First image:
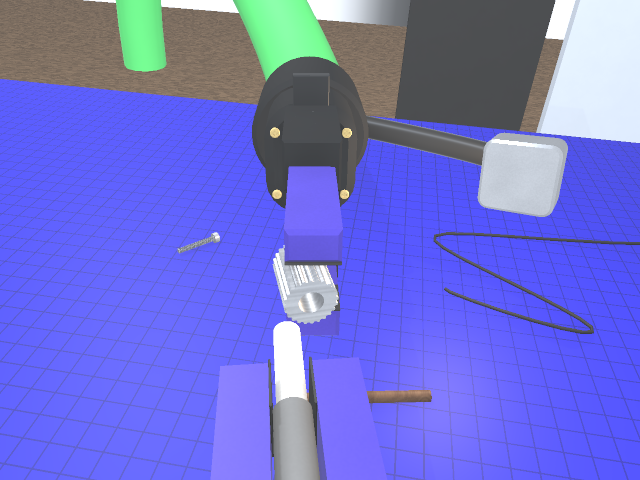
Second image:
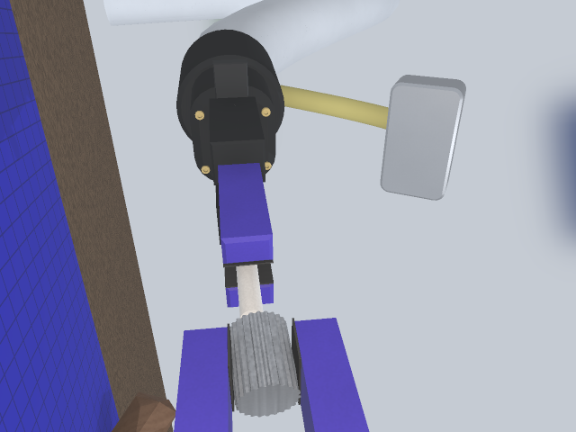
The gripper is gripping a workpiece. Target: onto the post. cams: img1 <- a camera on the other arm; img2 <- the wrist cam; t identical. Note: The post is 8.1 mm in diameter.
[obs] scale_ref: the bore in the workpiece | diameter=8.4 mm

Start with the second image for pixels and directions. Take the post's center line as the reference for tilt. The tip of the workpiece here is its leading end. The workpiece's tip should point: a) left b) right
b
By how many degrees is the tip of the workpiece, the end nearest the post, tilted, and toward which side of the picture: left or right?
2° to the left
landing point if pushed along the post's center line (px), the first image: (314, 327)
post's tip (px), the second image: (252, 318)
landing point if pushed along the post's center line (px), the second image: (254, 300)
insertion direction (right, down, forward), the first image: [0.10, 0.51, -0.85]
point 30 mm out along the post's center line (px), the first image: (282, 275)
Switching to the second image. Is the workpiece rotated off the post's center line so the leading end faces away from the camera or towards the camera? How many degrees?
7° towards
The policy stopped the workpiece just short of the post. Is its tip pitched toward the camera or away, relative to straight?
Its tip is pitched toward the camera.
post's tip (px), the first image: (286, 331)
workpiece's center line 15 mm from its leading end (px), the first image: (302, 275)
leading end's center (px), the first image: (311, 302)
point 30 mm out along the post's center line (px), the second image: (260, 396)
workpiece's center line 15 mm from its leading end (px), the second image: (264, 372)
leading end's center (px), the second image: (257, 328)
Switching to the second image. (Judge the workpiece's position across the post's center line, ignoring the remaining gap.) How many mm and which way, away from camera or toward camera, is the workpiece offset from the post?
8.5 mm toward the camera.
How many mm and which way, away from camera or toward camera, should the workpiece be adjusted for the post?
8.5 mm away from the camera.
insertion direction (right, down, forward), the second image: [-0.14, -0.58, 0.80]
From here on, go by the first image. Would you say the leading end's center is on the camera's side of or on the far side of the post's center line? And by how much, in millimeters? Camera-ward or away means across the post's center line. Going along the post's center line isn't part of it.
0.5 mm to the camera's side
